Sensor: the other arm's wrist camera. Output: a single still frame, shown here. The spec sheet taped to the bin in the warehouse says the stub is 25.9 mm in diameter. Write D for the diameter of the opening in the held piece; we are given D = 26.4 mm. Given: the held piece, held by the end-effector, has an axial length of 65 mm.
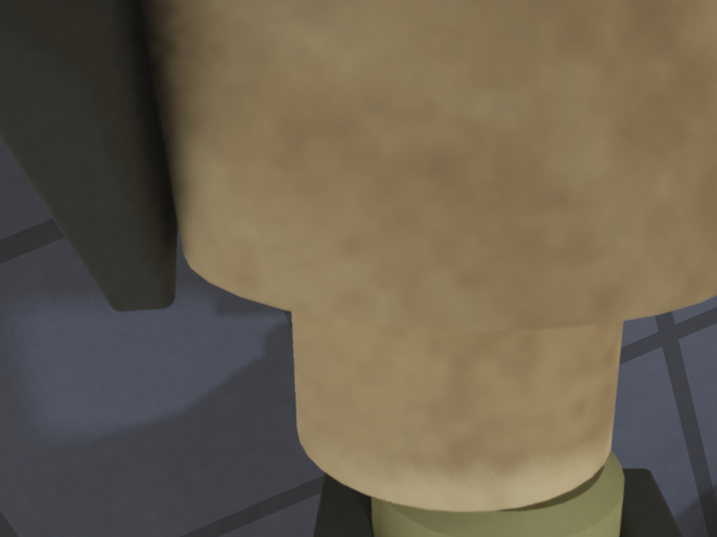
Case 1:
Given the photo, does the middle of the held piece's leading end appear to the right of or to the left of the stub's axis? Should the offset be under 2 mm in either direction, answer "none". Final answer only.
left
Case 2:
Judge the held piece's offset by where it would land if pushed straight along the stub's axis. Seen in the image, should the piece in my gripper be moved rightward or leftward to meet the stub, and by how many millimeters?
Rightward, 4.5 mm
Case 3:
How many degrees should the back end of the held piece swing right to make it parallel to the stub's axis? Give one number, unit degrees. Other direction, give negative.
-1
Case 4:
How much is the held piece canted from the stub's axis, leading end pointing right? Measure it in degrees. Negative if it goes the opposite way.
-1
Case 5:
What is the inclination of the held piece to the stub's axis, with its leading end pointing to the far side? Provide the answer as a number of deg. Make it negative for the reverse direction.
-1
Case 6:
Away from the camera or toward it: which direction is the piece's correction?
Toward the camera.
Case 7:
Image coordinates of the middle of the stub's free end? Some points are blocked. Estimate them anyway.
(494, 446)
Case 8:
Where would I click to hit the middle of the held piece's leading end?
(451, 421)
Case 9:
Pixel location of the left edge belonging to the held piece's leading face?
(301, 412)
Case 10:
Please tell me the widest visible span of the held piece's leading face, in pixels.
313 px
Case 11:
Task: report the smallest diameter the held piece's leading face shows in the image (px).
154 px
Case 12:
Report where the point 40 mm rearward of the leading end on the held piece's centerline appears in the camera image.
(461, 16)
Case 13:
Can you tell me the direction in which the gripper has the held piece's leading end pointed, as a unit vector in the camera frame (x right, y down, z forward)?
[0.01, 0.95, 0.31]
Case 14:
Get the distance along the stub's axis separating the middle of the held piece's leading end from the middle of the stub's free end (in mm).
2.1 mm
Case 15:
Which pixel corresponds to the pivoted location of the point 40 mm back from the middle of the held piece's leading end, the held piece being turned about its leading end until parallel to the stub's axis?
(455, 16)
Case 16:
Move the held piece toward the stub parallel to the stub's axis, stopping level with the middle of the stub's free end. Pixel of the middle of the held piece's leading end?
(451, 438)
